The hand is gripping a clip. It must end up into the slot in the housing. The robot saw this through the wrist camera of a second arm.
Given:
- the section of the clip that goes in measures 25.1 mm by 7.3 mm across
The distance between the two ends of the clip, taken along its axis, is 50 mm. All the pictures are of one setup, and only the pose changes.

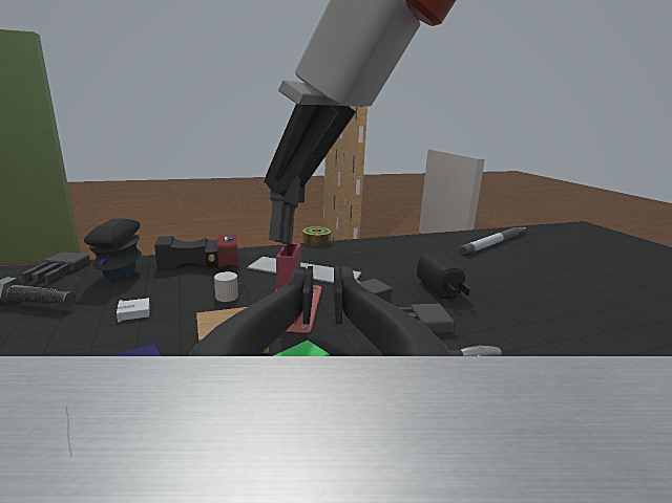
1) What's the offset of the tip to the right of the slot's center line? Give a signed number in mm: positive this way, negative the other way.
-6
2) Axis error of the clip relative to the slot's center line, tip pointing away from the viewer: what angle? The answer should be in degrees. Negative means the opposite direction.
-24

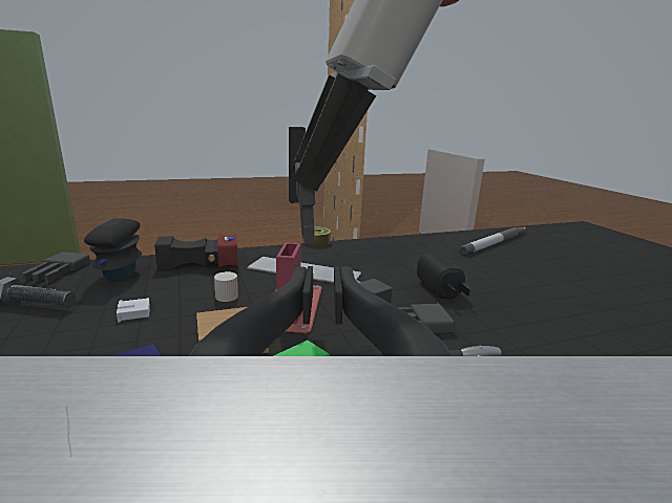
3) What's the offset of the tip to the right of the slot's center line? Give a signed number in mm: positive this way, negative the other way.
13
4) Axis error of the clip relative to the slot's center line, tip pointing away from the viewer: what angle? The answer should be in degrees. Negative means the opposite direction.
2

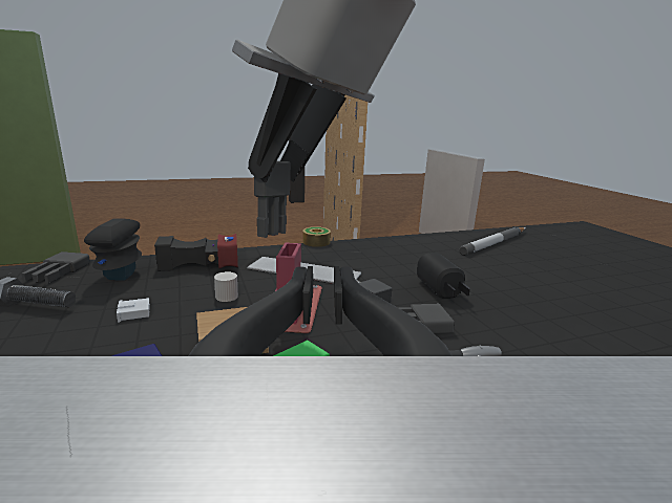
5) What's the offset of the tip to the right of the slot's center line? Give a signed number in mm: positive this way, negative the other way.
-12
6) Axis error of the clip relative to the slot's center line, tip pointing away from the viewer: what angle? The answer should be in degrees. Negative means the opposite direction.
-7

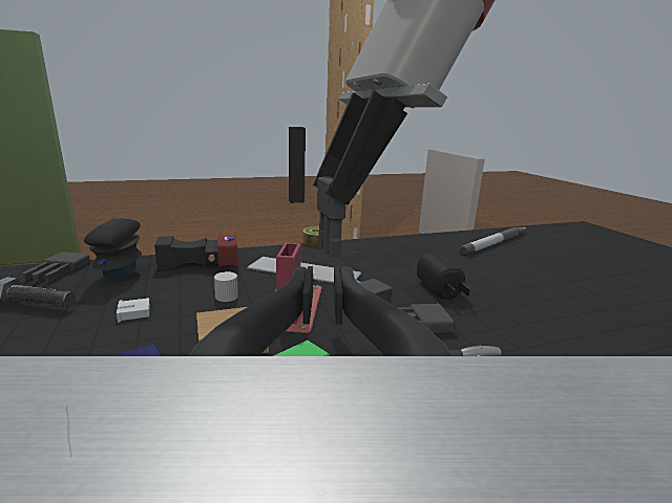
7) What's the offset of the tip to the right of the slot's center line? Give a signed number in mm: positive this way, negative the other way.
28
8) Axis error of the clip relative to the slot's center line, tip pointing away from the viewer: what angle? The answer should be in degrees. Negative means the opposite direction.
0

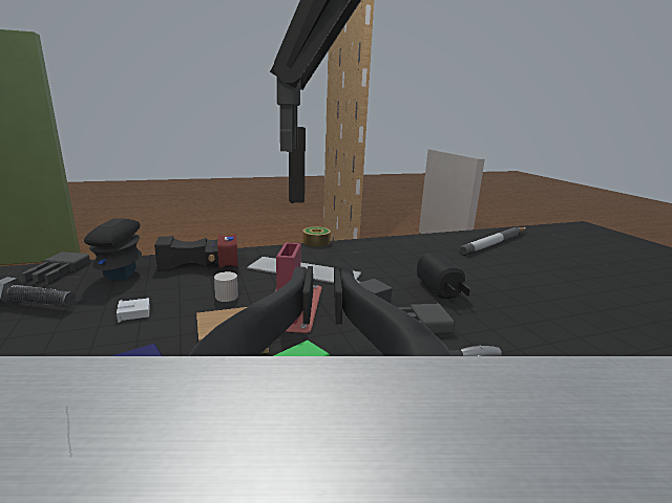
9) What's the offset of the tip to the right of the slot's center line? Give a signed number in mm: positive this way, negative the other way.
0
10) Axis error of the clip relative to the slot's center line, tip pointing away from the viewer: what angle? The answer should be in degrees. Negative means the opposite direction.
0

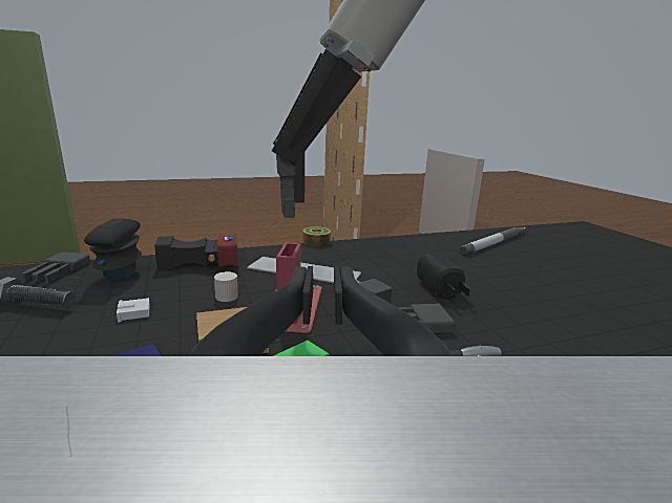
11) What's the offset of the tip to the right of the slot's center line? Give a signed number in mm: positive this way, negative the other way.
-1
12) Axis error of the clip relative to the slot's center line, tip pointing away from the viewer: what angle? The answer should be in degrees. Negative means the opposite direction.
-4

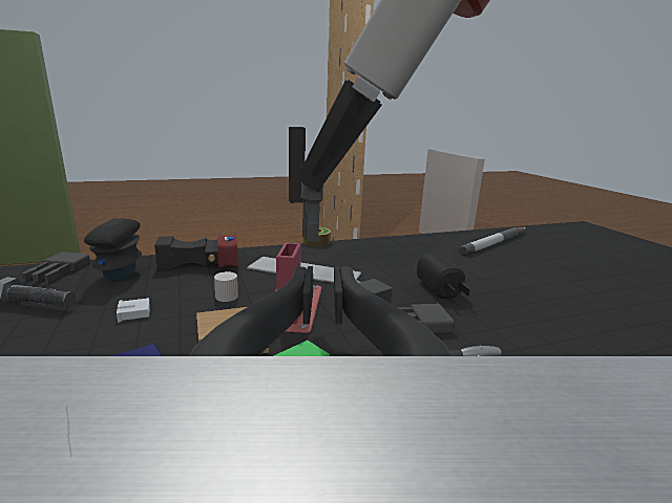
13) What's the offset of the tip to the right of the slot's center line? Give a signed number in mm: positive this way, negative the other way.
14
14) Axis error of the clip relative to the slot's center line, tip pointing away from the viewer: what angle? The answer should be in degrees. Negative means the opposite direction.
-9

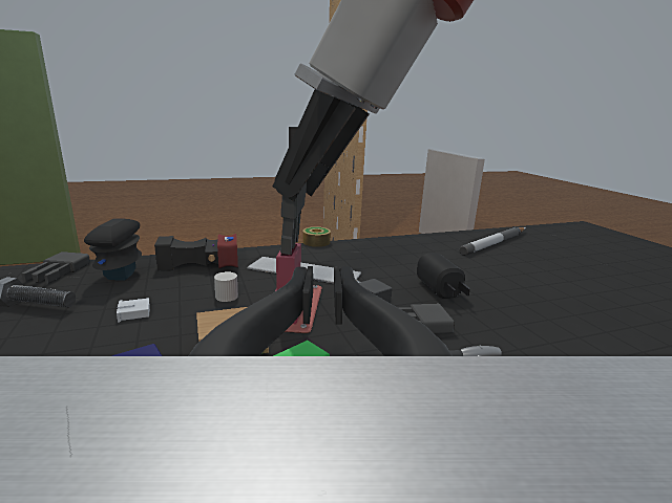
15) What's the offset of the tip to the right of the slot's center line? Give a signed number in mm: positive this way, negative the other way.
0
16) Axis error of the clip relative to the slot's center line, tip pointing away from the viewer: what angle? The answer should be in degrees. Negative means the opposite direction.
8
